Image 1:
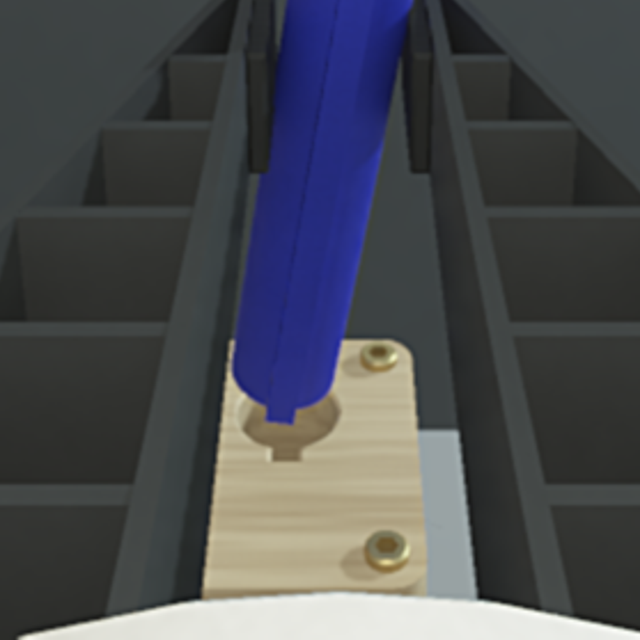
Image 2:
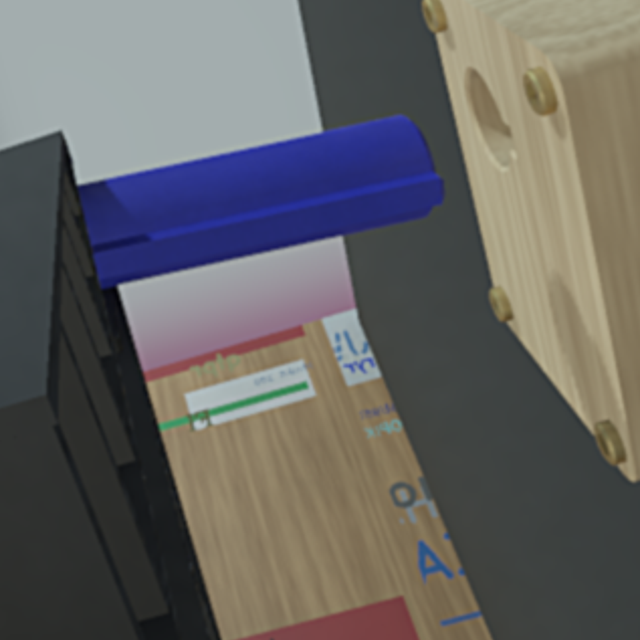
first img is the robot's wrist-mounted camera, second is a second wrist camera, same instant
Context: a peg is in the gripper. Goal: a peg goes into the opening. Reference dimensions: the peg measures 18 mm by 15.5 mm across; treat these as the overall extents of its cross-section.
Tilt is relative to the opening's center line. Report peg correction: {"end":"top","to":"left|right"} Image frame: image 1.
{"end":"top","to":"left"}

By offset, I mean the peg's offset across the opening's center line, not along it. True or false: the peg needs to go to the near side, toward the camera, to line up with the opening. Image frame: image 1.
False

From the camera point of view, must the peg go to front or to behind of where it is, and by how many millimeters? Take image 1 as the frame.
To behind, 7.5 mm

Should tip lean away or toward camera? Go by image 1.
toward

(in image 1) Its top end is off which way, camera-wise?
Toward the camera.

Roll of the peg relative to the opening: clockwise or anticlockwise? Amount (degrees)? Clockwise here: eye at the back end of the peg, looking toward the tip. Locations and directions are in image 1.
0°
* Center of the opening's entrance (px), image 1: (287, 411)
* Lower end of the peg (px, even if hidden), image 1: (282, 373)
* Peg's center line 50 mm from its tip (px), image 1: (331, 95)
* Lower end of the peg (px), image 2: (416, 165)
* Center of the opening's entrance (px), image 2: (486, 119)
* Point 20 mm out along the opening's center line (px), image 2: (358, 159)
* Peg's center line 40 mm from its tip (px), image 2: (153, 222)
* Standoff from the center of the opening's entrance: 13.2 mm
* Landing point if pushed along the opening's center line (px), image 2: (505, 138)
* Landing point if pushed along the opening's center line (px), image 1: (283, 445)
